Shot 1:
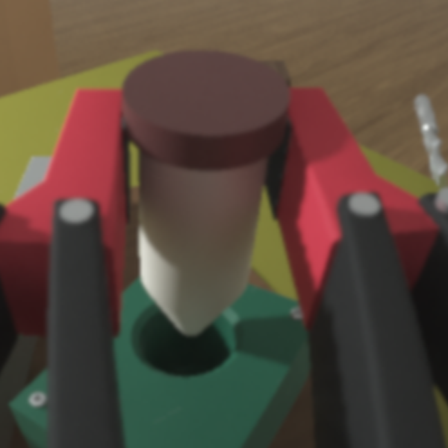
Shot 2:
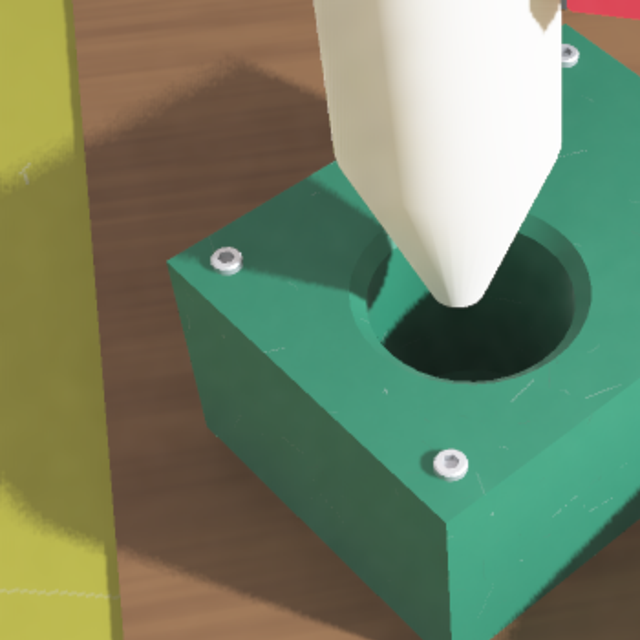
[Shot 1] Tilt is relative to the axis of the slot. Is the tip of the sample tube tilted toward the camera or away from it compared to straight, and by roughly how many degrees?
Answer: Away from the camera, 5°
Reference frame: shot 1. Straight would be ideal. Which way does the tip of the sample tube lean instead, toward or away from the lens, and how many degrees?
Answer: Away from the lens, 5°
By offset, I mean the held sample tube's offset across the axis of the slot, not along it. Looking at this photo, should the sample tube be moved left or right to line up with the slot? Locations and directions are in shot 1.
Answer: It should be moved left.
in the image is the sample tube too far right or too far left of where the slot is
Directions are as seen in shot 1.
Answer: too far right
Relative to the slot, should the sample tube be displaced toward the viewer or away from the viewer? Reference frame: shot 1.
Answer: Toward the viewer
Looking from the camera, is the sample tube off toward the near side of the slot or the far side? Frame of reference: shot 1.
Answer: Far side
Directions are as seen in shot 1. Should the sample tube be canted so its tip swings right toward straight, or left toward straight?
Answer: Right
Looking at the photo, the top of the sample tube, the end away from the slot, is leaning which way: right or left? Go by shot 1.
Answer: right
